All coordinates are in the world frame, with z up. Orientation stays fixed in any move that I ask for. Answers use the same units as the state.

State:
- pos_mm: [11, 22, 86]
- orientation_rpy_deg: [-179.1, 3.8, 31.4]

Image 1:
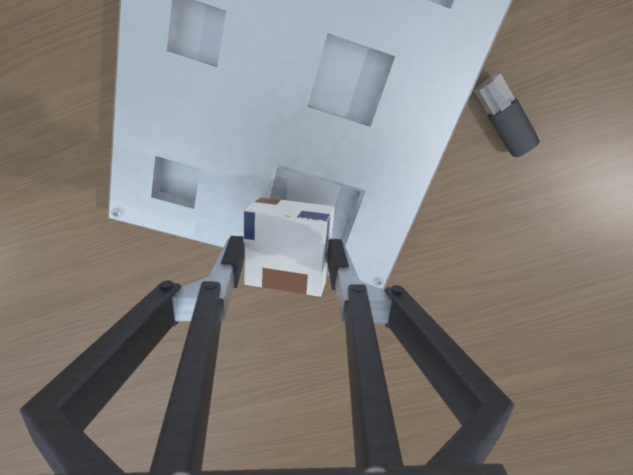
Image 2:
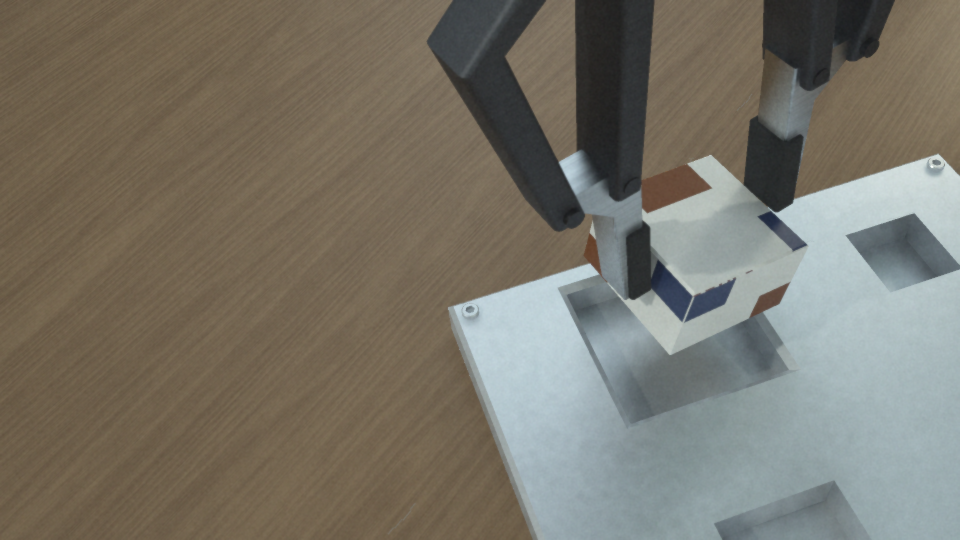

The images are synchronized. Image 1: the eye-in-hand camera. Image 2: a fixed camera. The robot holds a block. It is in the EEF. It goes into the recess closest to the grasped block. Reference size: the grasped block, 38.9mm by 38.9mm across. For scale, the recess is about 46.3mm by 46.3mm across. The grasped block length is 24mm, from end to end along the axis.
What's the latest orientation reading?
[-179.1, 3.8, 31.4]

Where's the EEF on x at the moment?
11 mm
